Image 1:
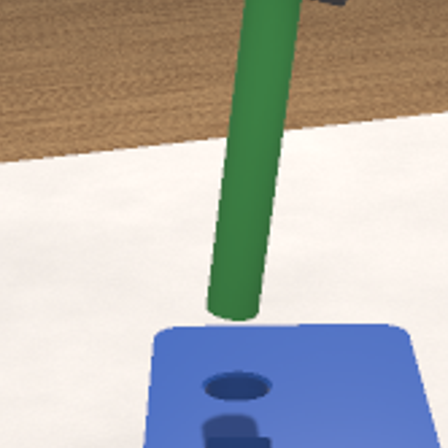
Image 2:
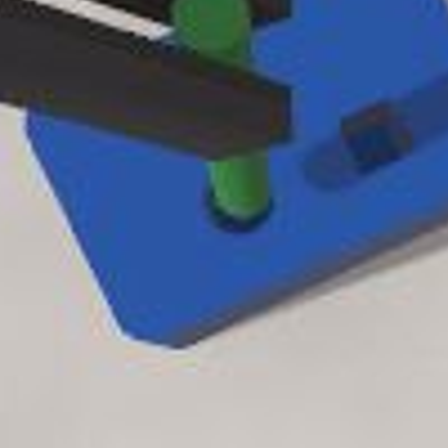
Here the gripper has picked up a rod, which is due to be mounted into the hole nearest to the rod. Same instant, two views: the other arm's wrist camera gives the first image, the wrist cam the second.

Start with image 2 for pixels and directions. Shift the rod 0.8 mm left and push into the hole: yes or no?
No. Tilt the rod's top 9.0° toward the bottom of the picture, pivoting on its bottom. Then make that move, and push it straight in.
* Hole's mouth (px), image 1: (237, 386)
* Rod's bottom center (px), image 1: (232, 309)
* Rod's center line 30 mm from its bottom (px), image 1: (263, 69)
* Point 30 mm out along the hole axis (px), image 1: (230, 148)
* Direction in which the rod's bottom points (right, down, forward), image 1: [-0.07, 0.93, 0.36]
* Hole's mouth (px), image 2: (240, 200)
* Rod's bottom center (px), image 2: (243, 190)
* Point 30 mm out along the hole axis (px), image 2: (227, 169)
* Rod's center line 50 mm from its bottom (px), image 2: (213, 33)
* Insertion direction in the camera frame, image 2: [0.01, -0.16, 0.99]
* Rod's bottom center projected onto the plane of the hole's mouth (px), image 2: (247, 200)
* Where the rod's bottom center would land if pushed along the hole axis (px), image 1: (234, 388)
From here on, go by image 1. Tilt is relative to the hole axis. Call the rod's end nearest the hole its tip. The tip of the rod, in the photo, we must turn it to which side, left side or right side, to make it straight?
right
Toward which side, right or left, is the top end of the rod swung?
right
